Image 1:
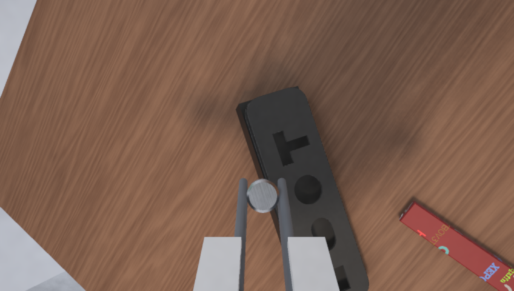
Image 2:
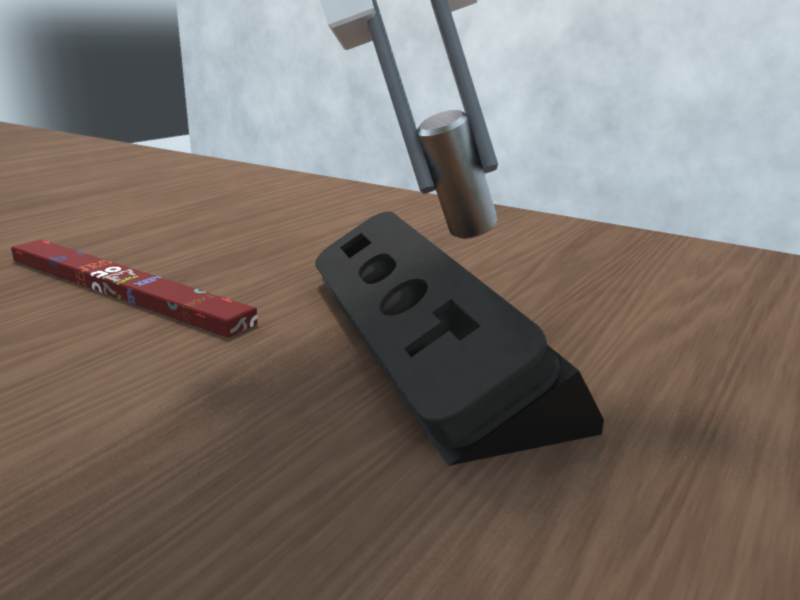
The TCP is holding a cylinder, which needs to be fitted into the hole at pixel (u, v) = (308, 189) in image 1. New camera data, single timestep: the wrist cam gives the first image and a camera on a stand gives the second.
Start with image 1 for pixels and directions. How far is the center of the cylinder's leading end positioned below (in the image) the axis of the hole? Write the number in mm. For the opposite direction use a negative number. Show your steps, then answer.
Leading end at (261, 192), hole at (308, 189)
Gap along the axis ≈ 11.5 mm
Pushed straight in, it lands at (258, 191)
Its miss has a component of 1.5 px down in the image
Scale that way ≈ 1.57 px/mm
Offset = 1.5 / 1.57 = 1.0 mm
Answer: 1.0
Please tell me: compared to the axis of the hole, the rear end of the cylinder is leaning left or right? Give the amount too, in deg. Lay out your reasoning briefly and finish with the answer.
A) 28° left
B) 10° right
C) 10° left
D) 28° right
Leading end at (261, 192)
30 mm back along its center line: (262, 195)
If it were straight, that would be at (272, 194)
The difference has a component of 9.5 px left
At about 1.9 px/mm, that's 9.5 / 1.9 = 5.0 mm
Its rear end leans asin(5.0 / 30) = 10° that way, so its leading end points right
Answer: C
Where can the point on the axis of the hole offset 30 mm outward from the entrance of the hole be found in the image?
(324, 191)
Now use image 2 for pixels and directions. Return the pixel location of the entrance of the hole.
(403, 296)
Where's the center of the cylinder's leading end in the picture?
(474, 227)
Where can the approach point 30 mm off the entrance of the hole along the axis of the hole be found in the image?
(360, 229)
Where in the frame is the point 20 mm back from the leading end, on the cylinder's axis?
(457, 173)
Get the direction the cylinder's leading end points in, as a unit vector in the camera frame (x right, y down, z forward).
[0.32, 0.80, 0.51]
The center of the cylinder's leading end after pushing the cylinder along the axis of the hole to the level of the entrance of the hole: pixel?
(488, 254)
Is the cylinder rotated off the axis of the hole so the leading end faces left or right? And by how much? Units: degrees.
10° left
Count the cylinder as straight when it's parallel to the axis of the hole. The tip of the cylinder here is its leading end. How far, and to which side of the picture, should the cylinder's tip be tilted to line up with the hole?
10° to the right
